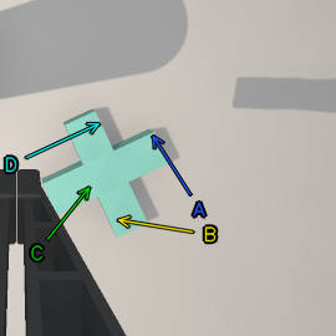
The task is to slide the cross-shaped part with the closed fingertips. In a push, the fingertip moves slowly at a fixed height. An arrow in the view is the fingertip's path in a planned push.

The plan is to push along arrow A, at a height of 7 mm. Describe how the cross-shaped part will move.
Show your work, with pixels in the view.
The push goes from (190, 194) to (153, 136).
In the view, it goes mostly up.
The center of mass is at (103, 171).
The push's line passes right of the center of mass.
Pushing up, right of the center of mass, turns it counterclockwise.
Answer: It slides, and turns counterclockwise by about 30° (seen from above).
